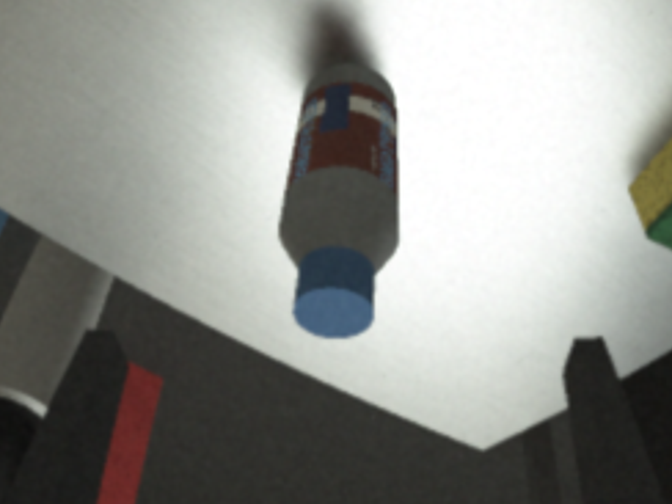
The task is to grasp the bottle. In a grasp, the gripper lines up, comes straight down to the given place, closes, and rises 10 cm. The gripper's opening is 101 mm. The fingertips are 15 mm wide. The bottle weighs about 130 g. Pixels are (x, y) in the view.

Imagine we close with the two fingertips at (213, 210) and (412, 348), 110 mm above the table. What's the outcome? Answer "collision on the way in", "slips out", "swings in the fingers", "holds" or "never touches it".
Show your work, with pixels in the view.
Way in: clear.
The fingers overlap it by 17 mm from their tips.
Width at the pads: 27 mm
Once gripped, the pads press on it head-on.
Weight: about 130 g
Center of mass: (343, 178), 8 mm horizontally from the middle of where it's gripped
The pads can hold that.
Answer: holds
